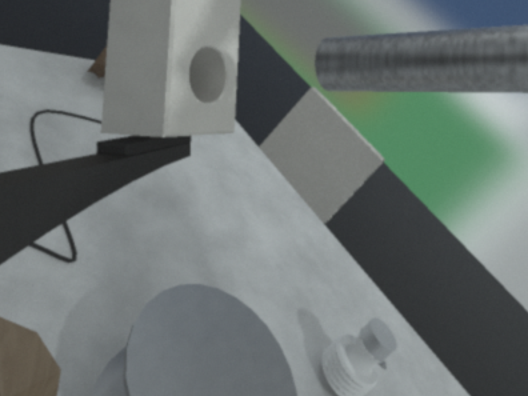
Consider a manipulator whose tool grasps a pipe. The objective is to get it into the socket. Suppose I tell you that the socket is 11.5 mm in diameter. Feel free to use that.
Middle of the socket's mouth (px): (209, 75)
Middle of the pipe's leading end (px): (329, 64)
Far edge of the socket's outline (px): (227, 74)
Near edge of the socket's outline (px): (190, 75)
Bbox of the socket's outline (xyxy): [190, 46, 227, 103]
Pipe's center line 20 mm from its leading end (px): (433, 61)
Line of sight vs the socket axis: 51 deg
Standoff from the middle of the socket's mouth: 25.4 mm
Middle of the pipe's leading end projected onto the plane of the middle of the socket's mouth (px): (218, 65)

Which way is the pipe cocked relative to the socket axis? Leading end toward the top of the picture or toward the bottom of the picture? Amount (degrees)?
Down, 1 deg

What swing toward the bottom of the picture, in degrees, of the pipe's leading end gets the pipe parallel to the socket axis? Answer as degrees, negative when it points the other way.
-1

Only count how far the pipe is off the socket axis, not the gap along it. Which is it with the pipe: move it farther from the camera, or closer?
Move it closer to the camera, 2.8 mm.

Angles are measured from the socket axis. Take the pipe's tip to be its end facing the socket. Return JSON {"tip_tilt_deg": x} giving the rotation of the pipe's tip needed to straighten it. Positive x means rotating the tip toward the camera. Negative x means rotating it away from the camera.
{"tip_tilt_deg": 8}

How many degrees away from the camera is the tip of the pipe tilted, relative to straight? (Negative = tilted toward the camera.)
8°
